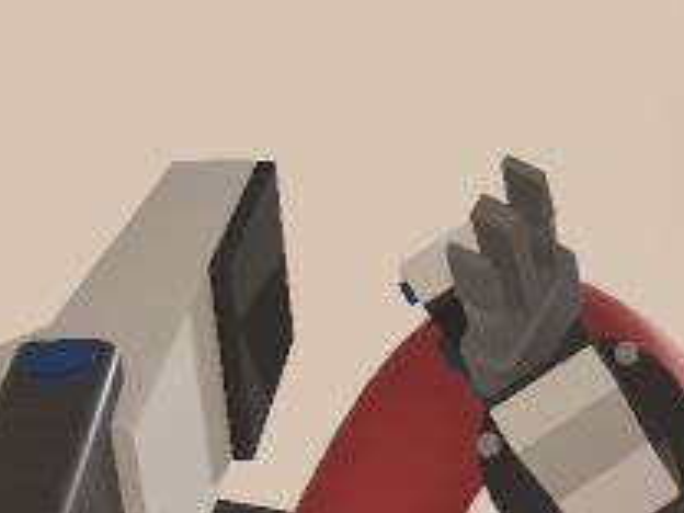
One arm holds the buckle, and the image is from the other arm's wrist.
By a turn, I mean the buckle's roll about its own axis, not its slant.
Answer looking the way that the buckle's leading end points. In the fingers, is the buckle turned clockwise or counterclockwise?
Clockwise
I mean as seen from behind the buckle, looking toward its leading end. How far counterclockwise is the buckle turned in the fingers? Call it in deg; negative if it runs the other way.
-29
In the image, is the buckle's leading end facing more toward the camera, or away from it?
Toward
